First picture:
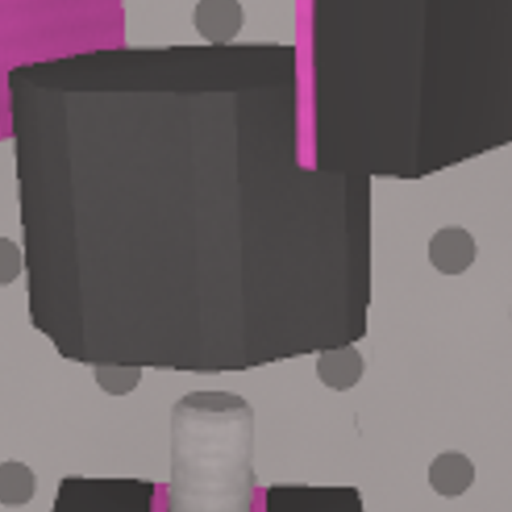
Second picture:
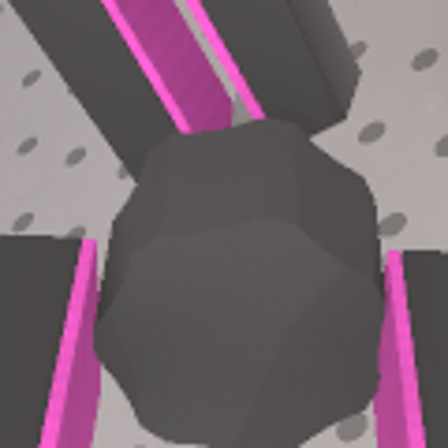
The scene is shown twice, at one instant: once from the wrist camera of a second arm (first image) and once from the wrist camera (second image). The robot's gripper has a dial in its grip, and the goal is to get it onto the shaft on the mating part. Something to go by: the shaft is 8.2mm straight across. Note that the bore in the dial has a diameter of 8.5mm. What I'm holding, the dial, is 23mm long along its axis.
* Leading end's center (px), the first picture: (205,321)
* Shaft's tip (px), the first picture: (213,401)
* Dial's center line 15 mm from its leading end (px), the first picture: (197,162)
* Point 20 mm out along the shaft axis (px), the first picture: (220,195)
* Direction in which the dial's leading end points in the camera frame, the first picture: [0.03, 0.91, 0.42]
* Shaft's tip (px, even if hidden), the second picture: (249,209)
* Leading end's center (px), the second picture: (247,235)
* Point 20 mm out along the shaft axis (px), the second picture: (237,302)
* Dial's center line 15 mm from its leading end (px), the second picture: (244,302)
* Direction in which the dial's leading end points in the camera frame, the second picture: [-0.03, -0.58, 0.82]
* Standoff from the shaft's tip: 8.3 mm
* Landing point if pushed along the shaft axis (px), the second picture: (251,199)
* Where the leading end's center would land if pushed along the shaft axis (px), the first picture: (202,404)
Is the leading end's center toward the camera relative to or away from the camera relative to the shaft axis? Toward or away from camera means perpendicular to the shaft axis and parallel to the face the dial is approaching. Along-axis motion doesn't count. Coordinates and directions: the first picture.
Toward
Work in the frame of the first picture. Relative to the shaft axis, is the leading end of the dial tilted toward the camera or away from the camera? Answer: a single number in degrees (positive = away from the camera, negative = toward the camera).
1
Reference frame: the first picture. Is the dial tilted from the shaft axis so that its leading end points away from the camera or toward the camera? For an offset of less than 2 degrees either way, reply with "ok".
ok
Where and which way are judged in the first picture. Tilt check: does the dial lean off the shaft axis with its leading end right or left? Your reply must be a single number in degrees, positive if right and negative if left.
4
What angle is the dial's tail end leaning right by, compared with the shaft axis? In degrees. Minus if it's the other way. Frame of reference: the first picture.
-4
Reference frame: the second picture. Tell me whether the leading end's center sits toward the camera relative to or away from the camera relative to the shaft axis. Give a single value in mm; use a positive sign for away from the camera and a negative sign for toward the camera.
-1.6
